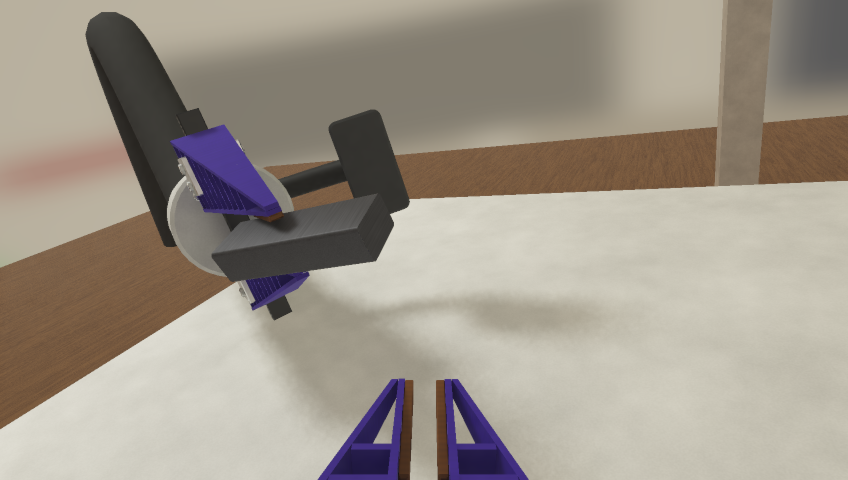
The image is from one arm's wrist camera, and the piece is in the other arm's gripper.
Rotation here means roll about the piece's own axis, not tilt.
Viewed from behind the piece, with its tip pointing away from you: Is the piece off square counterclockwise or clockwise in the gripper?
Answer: clockwise
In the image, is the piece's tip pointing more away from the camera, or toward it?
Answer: toward
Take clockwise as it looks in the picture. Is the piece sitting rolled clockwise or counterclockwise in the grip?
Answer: counterclockwise
